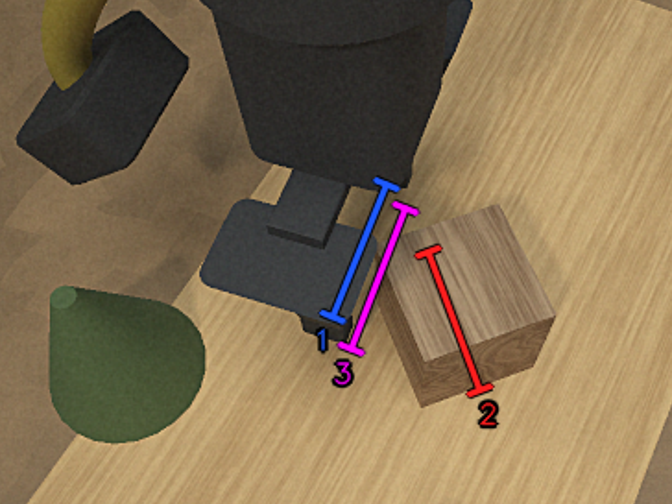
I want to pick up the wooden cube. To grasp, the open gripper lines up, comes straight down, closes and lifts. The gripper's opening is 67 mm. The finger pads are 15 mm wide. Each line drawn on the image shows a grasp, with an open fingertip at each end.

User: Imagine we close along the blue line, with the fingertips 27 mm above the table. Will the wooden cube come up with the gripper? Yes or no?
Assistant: No
